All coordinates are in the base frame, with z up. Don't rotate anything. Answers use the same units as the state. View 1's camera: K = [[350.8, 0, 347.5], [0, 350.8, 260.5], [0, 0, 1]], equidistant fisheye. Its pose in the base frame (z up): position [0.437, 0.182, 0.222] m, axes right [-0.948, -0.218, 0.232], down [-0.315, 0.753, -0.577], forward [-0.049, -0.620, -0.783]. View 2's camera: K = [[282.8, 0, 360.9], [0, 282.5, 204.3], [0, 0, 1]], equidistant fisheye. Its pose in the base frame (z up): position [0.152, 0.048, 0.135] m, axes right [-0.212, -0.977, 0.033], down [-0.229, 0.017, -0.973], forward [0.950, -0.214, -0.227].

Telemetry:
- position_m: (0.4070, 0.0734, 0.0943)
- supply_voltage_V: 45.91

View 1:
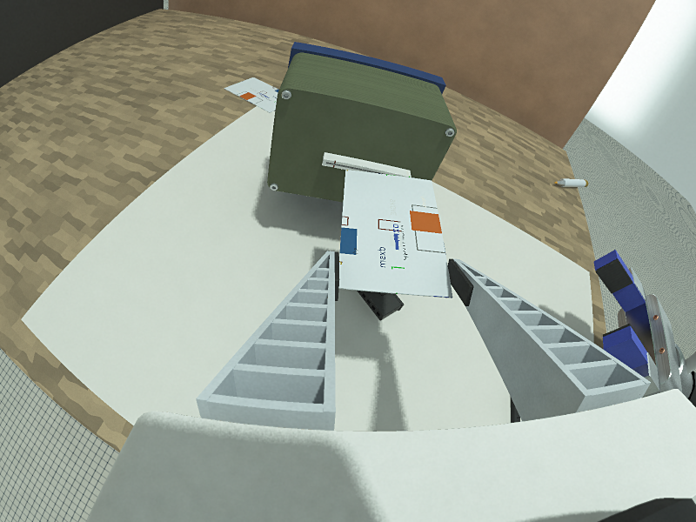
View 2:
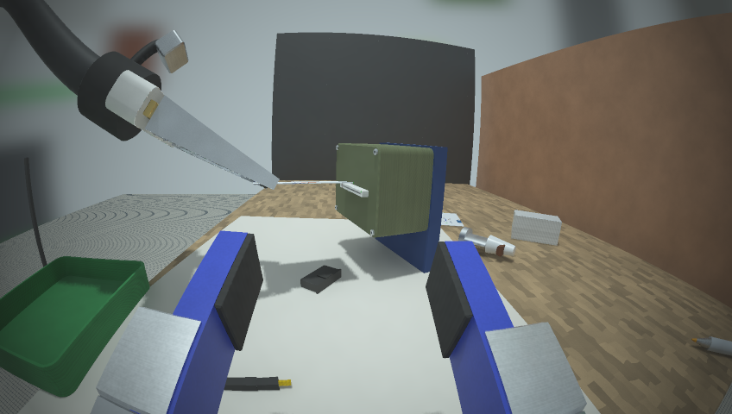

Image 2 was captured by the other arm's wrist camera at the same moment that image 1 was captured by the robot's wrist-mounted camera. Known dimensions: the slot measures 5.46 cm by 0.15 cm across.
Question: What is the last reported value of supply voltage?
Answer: 45.91 V
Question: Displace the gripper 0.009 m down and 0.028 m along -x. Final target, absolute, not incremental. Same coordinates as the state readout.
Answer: (0.3790, 0.0734, 0.0853)
